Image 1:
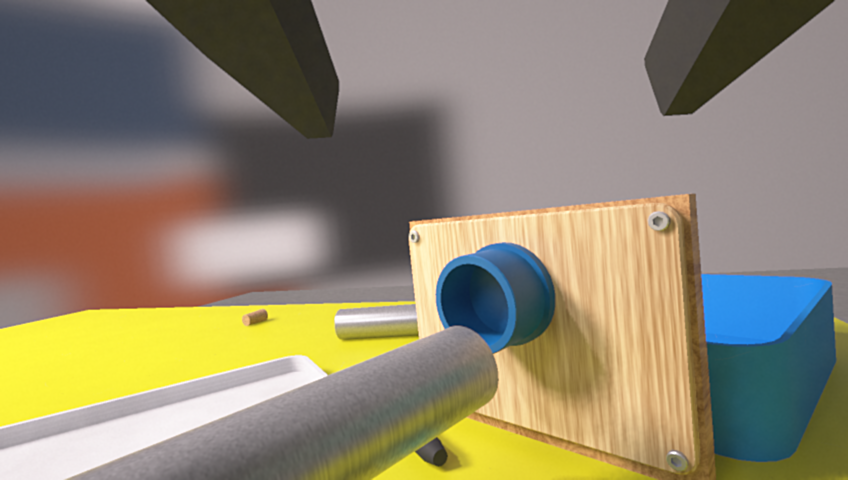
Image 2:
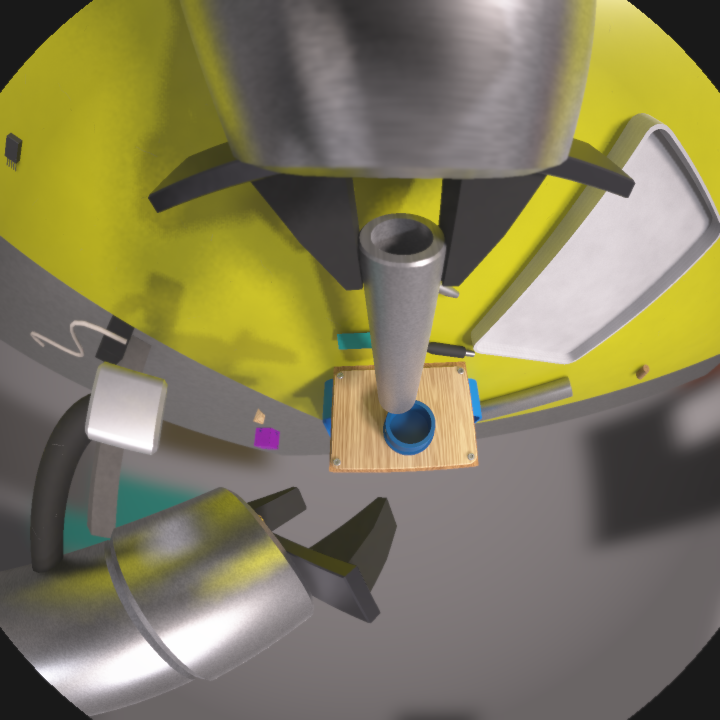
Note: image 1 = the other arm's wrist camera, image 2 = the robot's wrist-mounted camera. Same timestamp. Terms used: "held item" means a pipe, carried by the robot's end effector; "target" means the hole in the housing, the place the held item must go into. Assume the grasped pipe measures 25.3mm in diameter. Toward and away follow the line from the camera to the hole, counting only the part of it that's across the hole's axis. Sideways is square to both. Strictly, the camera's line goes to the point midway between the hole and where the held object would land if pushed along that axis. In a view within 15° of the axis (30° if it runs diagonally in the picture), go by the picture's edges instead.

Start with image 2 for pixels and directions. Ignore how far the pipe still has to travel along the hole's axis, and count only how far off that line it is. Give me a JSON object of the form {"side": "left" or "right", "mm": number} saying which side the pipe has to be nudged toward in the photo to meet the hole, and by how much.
{"side": "right", "mm": 12}
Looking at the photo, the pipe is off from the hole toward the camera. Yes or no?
No
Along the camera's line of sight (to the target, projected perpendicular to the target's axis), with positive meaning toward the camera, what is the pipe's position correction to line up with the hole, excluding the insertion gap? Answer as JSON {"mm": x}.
{"mm": 12}
